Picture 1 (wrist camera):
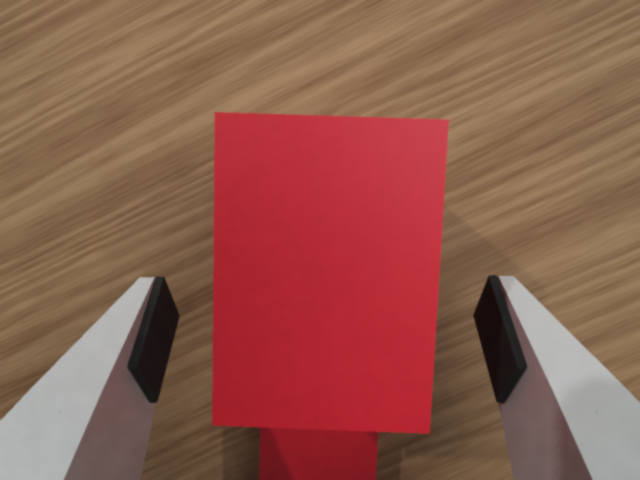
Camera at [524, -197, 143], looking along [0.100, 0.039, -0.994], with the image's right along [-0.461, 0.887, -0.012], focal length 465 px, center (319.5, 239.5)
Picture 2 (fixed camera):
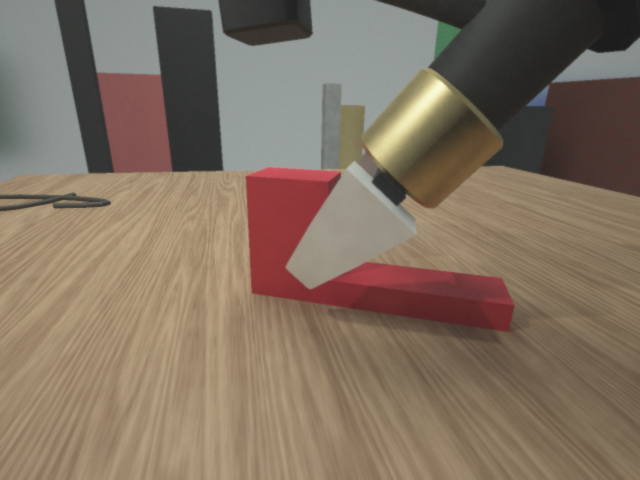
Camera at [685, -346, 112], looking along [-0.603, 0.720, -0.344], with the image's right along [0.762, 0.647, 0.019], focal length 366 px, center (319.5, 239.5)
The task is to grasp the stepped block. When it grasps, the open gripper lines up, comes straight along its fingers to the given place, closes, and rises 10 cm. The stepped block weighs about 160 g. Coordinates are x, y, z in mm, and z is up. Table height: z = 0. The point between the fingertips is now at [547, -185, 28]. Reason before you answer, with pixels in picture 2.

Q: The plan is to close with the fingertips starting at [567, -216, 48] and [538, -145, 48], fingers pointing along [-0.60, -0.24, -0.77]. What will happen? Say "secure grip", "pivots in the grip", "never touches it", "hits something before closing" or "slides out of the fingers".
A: Open fingertips: [306, 239] and [344, 204]
Their height above the table: 48 mm
Way in: clear.
The fingers overlap it by 17 mm from their tips.
Width at the pads: 33 mm
Once gripped, the pads press on it head-on.
Weight: about 160 g
Center of mass: [332, 251]
The pads can hold that.
Answer: secure grip
